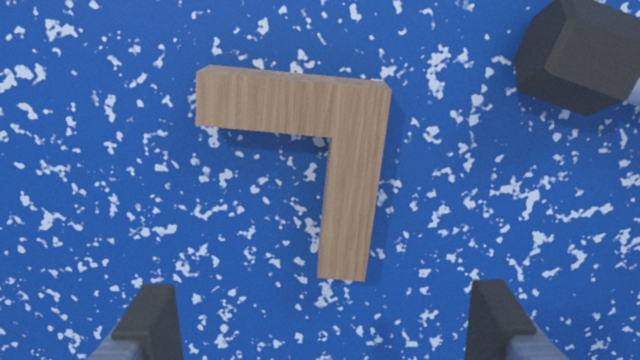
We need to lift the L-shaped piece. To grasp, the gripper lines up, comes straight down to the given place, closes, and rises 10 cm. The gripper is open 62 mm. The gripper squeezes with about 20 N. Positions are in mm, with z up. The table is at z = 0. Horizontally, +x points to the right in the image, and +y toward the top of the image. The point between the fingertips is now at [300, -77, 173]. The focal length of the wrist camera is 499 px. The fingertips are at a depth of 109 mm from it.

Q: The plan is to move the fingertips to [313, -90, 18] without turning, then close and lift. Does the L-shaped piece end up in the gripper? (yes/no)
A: yes

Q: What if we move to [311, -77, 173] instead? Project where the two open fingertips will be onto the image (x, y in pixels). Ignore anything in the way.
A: [233, 334] and [518, 330]

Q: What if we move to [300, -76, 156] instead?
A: [199, 286] and [448, 283]

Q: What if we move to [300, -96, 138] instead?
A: [218, 314] and [426, 311]

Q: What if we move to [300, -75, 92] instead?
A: [237, 193] and [405, 191]
